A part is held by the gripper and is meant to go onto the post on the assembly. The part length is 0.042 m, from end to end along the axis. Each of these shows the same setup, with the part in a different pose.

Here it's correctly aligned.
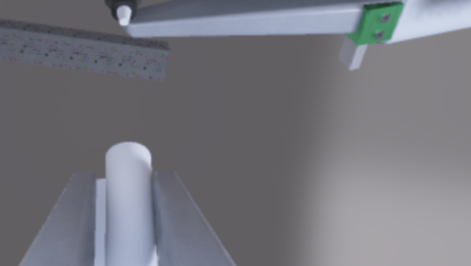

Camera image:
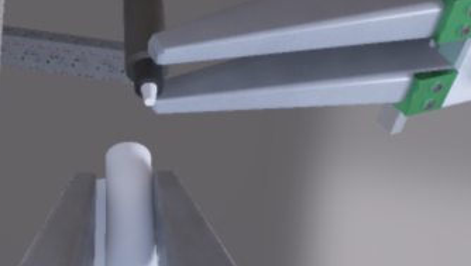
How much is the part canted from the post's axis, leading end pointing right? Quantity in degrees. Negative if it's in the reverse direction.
0.0
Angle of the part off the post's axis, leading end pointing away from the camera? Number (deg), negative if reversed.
0.0
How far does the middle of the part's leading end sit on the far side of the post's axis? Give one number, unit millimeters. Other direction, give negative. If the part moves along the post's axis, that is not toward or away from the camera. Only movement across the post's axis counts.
-3.3
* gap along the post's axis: 25.8 mm
